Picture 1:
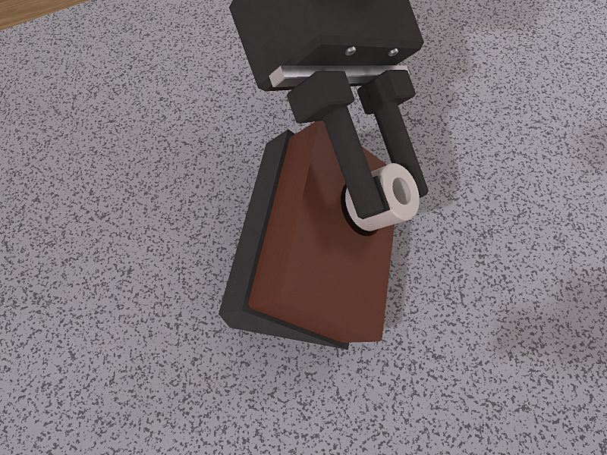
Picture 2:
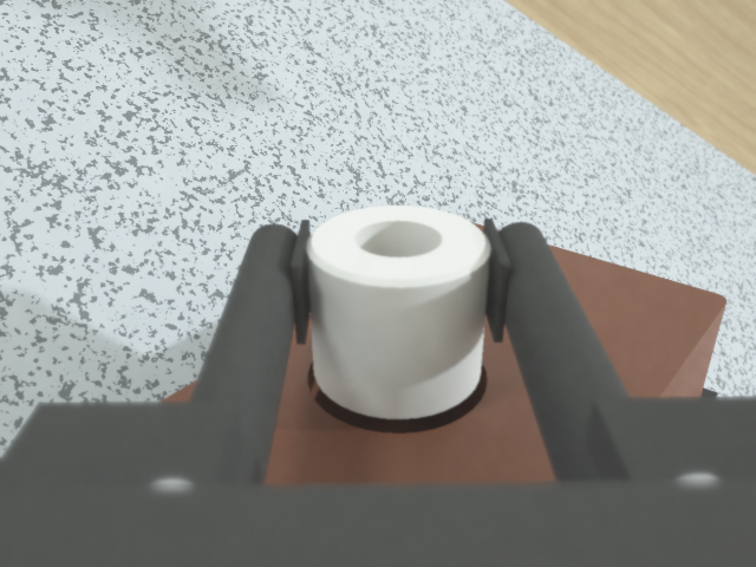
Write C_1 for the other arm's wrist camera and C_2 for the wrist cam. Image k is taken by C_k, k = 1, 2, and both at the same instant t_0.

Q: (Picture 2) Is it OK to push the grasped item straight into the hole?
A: Yes. It's lined up and straight, so push it straight in.
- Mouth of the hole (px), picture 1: (362, 207)
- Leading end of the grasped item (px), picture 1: (365, 204)
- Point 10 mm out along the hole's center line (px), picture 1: (376, 202)
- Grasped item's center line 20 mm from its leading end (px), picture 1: (394, 193)
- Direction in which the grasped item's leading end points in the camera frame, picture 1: [-0.62, 0.22, 0.75]
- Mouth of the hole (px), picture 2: (397, 373)
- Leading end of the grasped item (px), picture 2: (396, 364)
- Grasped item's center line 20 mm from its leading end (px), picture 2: (397, 264)
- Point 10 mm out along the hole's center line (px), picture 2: (397, 326)
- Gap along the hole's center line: 2.6 mm
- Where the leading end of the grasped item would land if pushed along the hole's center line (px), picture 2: (396, 376)
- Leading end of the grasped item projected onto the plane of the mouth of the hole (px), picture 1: (361, 205)
